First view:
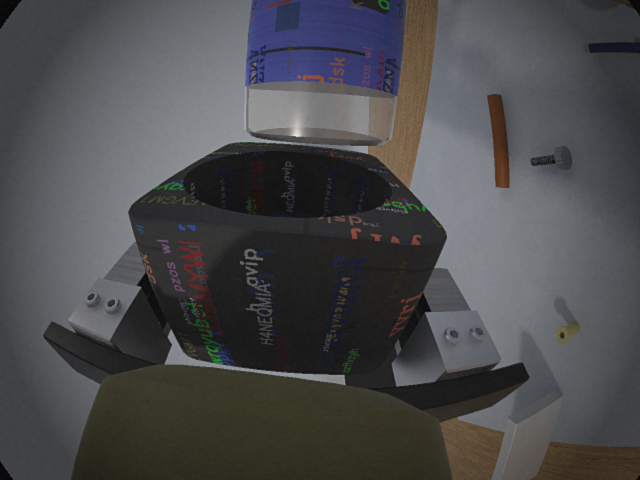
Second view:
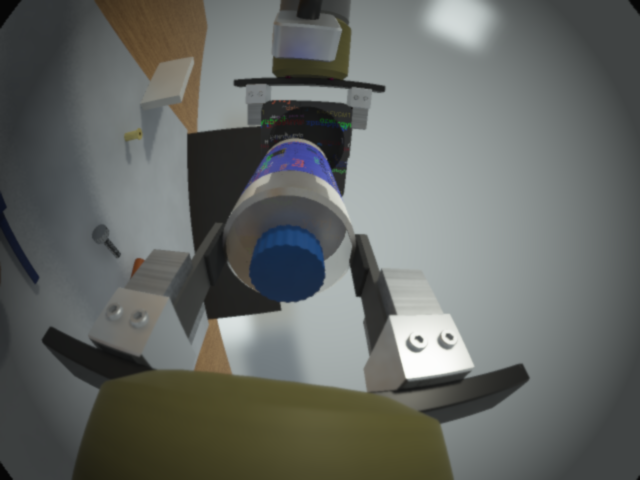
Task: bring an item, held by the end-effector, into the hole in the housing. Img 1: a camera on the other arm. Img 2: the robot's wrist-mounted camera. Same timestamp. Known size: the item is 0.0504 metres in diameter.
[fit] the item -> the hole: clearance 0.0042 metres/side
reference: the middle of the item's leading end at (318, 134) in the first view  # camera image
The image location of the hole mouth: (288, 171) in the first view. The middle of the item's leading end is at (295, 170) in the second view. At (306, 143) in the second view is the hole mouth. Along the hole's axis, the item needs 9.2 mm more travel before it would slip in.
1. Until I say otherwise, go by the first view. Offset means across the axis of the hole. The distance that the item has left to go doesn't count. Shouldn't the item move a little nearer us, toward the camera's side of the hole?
Yes
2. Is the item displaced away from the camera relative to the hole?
Yes
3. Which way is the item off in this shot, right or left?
It's off to the right.
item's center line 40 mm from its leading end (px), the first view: (327, 25)
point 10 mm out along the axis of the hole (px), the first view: (291, 136)
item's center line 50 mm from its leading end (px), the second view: (292, 194)
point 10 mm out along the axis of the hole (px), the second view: (306, 146)
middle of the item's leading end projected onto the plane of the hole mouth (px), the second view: (296, 167)
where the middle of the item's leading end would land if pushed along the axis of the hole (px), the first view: (315, 159)
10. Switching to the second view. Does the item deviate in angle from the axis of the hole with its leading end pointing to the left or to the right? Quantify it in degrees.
left, 3°
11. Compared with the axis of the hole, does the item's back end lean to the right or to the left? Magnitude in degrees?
right, 3°
